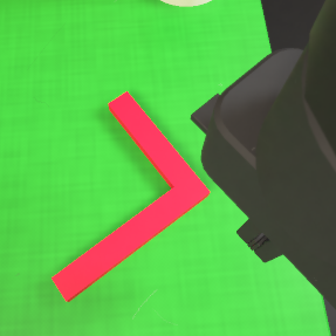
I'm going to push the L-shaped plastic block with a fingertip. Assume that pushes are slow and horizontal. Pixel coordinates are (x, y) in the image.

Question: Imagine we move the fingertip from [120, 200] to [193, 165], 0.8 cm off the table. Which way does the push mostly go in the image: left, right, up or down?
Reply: right

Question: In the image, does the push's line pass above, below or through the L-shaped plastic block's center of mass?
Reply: Through it

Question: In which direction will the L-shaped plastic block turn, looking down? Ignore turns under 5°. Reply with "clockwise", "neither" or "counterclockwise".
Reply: neither
